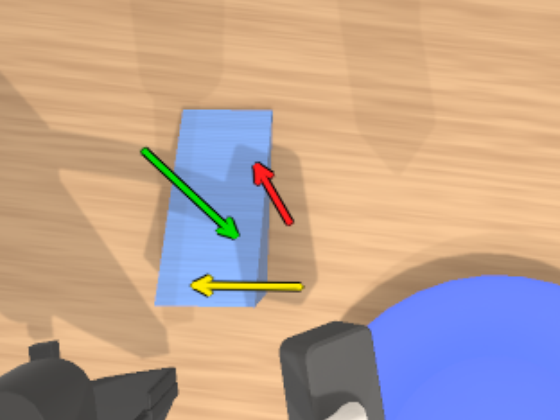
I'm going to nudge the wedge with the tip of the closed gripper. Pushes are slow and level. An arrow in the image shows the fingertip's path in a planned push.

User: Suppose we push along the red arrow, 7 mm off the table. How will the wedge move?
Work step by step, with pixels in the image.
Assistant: The push goes from [289, 222] to [257, 166].
In the image, it goes mostly up.
The center of mass is at [218, 228].
The push's line passes right of the center of mass.
Pushing up, right of the center of mass, turns it counterclockwise.
Answer: It slides, and turns counterclockwise by about 15° (seen from above).
